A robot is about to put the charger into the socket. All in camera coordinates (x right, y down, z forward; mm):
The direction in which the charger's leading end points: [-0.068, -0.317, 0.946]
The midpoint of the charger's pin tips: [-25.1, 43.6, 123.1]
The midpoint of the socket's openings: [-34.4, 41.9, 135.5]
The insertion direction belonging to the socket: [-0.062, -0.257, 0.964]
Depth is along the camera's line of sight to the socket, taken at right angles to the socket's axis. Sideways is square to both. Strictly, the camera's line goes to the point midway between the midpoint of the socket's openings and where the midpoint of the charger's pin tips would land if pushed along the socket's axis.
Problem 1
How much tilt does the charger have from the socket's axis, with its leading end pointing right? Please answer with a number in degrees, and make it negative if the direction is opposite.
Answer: -1

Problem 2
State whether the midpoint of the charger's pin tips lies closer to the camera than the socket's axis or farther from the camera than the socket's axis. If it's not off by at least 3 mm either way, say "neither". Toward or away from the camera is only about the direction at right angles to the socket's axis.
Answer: Closer

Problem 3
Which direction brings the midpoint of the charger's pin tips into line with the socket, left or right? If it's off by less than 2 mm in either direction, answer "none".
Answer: Left

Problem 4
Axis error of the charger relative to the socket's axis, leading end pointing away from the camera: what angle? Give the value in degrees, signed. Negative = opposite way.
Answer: -3
